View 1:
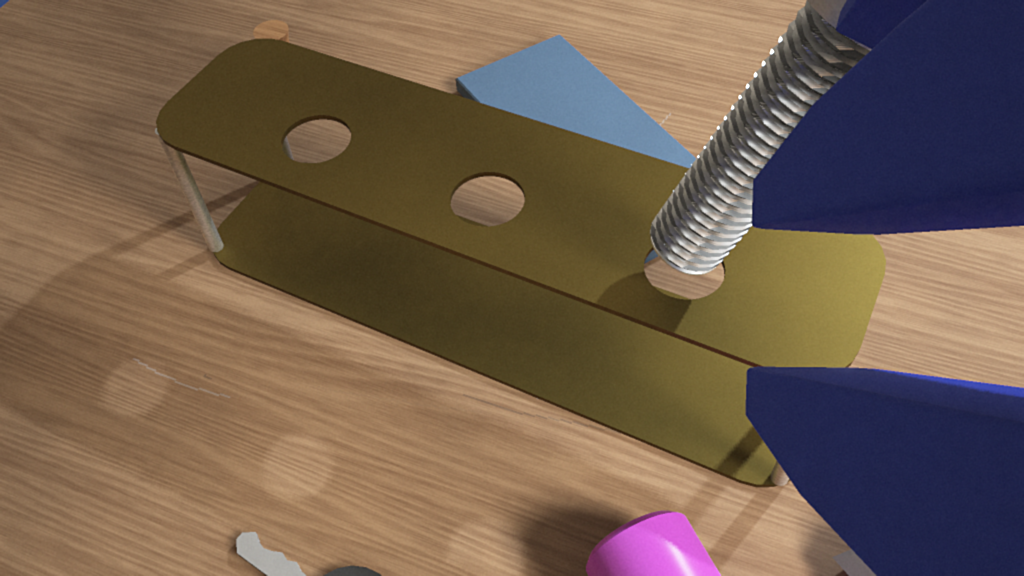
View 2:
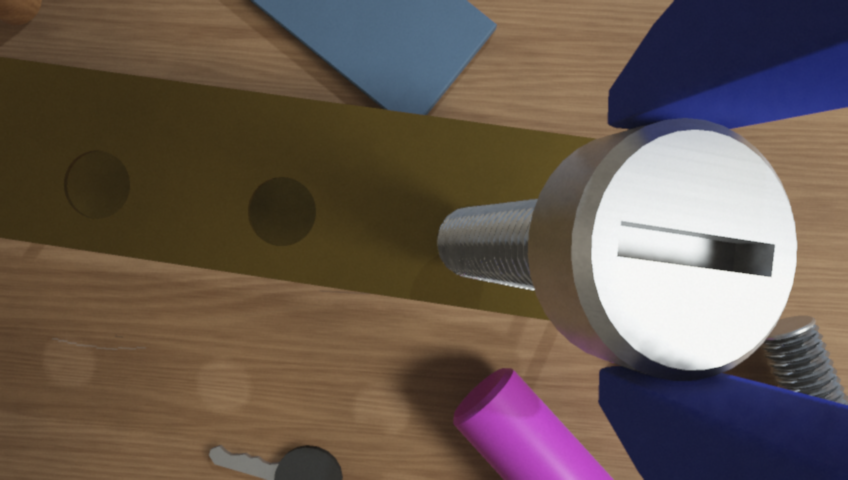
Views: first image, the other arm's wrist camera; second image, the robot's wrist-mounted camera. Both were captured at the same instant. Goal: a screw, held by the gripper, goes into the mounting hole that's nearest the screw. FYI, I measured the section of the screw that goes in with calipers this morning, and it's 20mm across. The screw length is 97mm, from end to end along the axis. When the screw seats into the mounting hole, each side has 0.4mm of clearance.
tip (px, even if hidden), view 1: (684, 243)
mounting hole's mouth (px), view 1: (684, 267)
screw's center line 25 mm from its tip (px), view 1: (732, 182)
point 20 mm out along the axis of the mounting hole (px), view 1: (694, 214)
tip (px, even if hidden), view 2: (469, 242)
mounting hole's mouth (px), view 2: (471, 239)
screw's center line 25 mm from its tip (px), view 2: (503, 243)
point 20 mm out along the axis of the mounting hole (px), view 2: (473, 240)
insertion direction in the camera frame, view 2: [0.05, -0.02, 1.00]
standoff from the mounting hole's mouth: 9.9 mm
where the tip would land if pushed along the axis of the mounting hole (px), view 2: (468, 241)
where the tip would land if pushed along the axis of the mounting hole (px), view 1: (680, 268)

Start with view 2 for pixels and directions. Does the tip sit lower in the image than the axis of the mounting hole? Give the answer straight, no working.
yes

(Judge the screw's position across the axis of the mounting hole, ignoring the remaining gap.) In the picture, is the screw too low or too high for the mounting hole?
It's too low in the picture.

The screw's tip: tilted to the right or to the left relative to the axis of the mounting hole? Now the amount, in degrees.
19° left

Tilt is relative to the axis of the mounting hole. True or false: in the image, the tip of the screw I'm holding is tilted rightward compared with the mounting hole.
False

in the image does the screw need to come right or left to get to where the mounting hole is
right

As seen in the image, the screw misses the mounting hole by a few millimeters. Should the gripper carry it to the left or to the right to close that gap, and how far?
To the right, 0.9 mm
